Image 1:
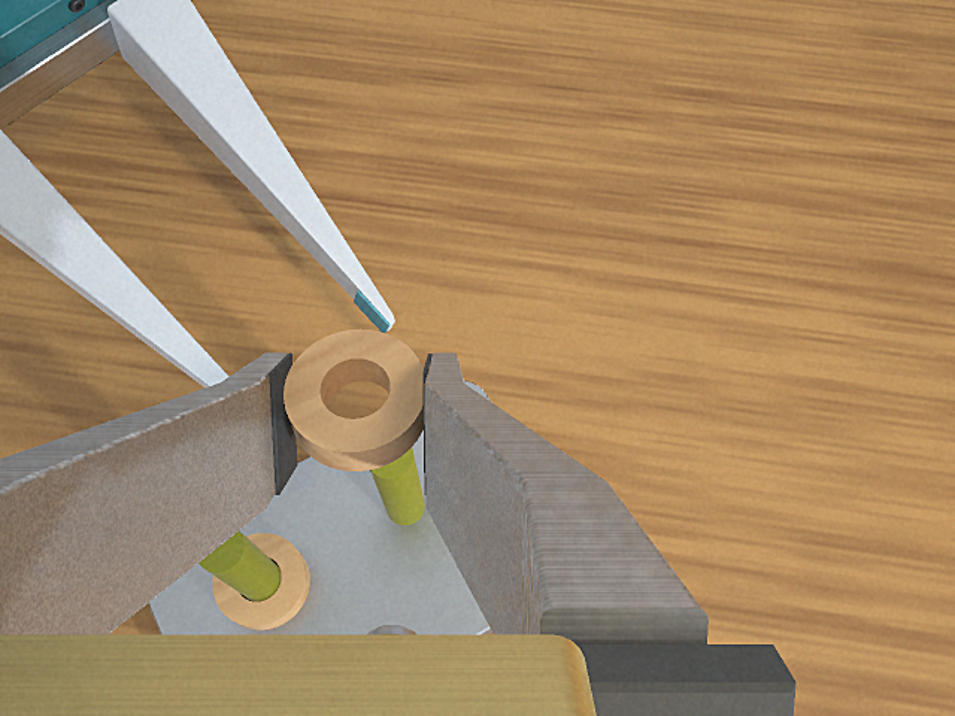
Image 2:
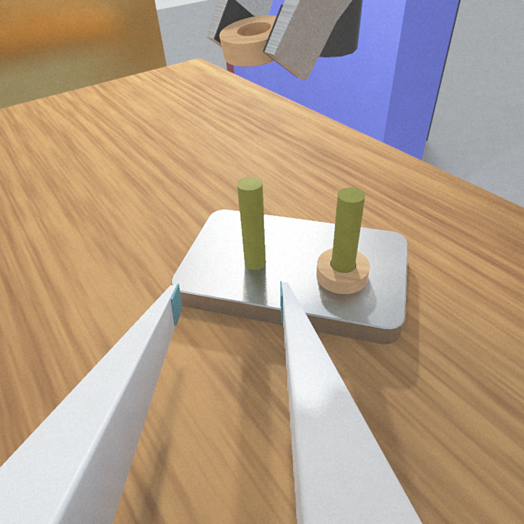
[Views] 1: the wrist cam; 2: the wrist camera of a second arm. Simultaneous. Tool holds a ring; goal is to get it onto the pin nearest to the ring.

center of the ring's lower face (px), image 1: x=360, y=409
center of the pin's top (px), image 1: x=390, y=455
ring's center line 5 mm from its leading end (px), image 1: x=357, y=396
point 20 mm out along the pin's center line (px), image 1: x=381, y=429
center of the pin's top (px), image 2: x=249, y=183
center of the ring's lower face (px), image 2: x=257, y=51
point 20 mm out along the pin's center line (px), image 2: x=246, y=143
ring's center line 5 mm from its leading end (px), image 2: x=255, y=38
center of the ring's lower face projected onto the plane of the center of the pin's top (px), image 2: x=263, y=176
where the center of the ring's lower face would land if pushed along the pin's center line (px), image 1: x=387, y=488

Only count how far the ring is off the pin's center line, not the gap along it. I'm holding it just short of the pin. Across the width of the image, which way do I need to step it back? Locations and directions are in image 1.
To the right.

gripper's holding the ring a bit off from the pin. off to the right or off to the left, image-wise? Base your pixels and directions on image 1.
to the left

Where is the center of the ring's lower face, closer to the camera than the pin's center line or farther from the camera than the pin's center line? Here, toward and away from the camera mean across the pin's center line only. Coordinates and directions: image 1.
closer

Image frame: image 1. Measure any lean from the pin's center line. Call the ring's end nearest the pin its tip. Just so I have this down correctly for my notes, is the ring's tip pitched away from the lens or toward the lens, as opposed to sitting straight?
Toward

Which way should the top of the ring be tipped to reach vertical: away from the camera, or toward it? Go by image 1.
toward
